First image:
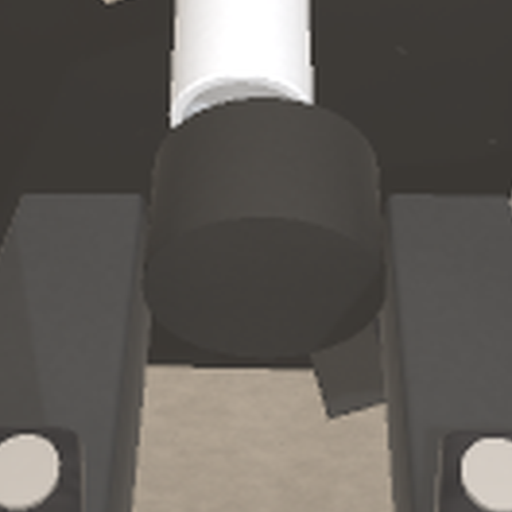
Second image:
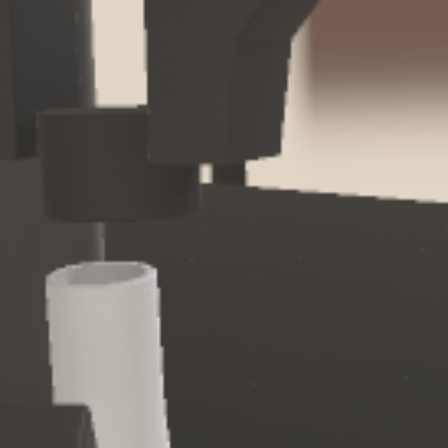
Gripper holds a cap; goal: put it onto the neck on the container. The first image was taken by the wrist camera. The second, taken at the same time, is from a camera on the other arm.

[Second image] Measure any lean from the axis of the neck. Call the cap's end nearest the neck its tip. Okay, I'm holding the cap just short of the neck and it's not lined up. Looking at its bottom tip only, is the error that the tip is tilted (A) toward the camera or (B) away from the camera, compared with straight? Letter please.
A

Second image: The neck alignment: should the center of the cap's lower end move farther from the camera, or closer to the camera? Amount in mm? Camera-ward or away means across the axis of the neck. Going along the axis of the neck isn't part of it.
0.4 mm closer

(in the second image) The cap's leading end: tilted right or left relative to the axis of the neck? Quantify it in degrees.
1 deg left

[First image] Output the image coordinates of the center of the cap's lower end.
(265, 170)

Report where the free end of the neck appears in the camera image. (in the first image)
(241, 121)

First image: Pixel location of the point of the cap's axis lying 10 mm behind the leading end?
(264, 269)

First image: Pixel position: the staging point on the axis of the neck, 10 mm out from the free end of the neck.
(241, 213)

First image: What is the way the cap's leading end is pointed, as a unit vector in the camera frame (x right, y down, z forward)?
[0.01, -0.67, 0.74]

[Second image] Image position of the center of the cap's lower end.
(122, 211)

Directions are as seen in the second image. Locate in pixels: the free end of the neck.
(101, 273)

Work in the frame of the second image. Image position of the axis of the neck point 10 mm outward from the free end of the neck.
(95, 190)

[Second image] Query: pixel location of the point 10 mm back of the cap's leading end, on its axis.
(119, 127)

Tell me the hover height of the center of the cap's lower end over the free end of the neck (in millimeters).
7.2

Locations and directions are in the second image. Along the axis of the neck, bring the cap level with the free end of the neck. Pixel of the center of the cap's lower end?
(126, 271)

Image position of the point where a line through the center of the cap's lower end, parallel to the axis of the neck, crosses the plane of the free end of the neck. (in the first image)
(264, 105)

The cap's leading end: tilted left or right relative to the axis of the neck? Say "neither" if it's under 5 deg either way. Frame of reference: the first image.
neither

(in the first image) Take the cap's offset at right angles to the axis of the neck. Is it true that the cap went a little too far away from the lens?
No

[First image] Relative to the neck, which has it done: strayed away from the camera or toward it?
toward
